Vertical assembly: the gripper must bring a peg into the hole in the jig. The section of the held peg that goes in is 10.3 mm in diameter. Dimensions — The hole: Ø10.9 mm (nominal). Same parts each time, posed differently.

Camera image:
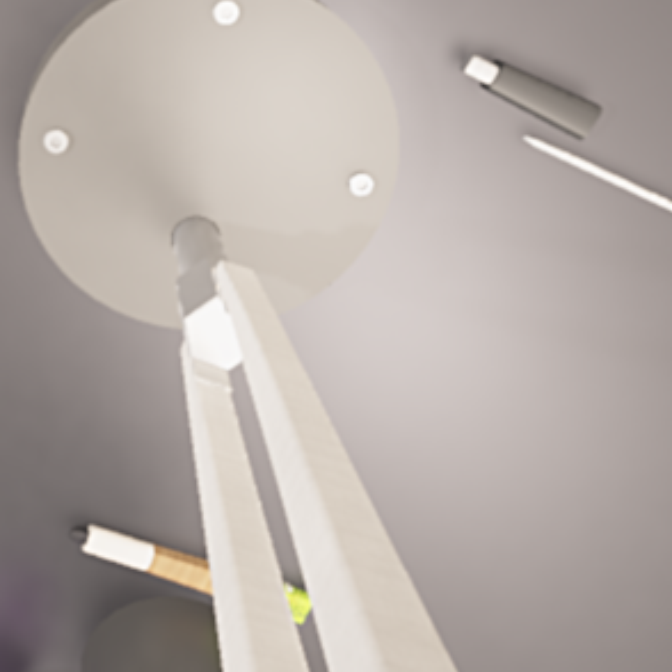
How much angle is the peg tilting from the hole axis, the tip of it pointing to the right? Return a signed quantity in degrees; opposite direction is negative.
0

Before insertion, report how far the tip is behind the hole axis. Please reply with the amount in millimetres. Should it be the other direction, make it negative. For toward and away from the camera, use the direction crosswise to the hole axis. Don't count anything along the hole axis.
0.0
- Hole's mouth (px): [195, 238]
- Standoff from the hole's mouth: 0.2 mm

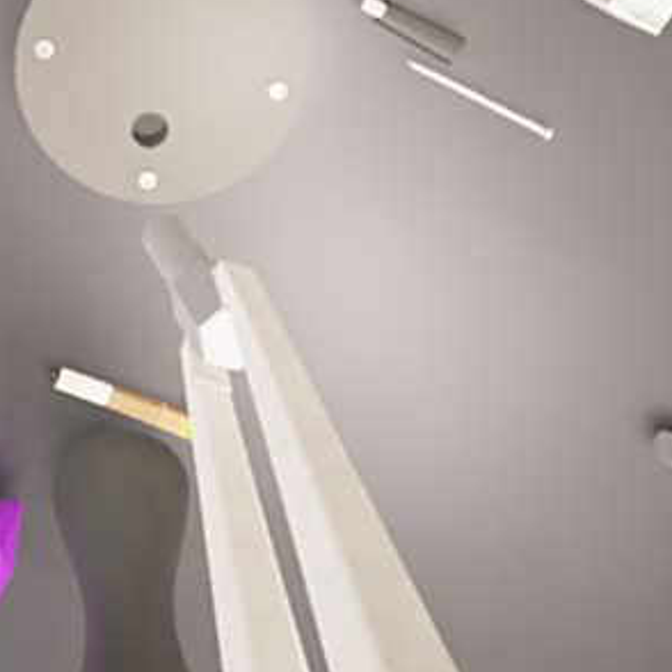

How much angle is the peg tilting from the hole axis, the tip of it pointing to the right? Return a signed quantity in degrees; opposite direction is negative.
-13
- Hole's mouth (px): [149, 130]
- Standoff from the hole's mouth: 64.5 mm

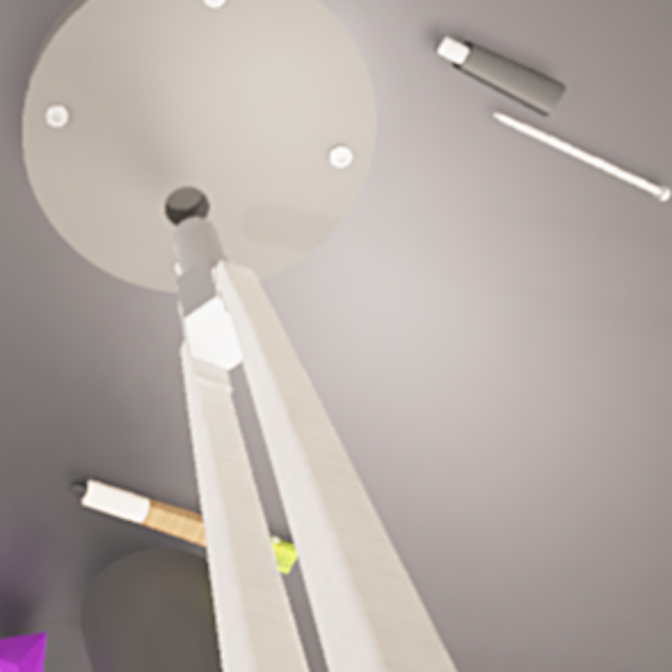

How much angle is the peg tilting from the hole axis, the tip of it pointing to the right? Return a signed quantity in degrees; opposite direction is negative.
0

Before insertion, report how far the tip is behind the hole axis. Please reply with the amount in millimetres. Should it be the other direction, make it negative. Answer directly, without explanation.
0.0
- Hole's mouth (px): [187, 207]
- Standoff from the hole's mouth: 16.1 mm

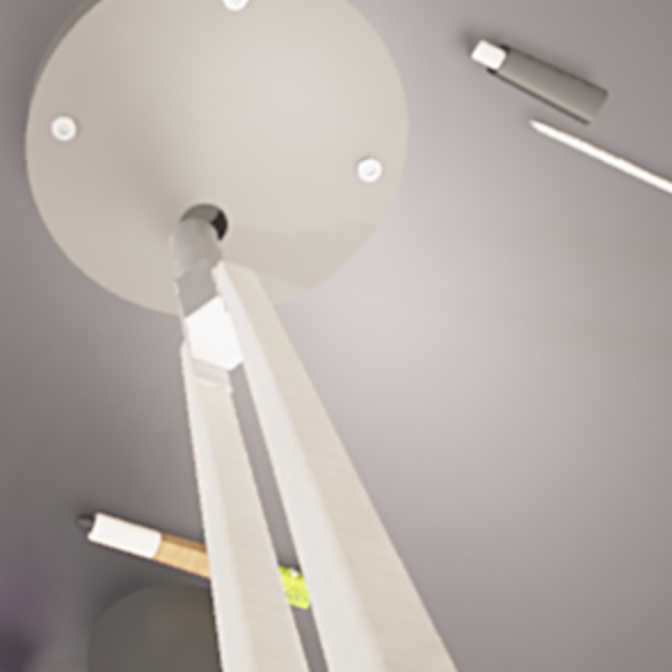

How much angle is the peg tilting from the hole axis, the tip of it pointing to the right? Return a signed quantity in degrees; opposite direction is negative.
0

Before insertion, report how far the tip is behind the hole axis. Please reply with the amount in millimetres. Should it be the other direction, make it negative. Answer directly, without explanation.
2.4
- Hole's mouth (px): [203, 225]
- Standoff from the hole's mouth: 0.2 mm
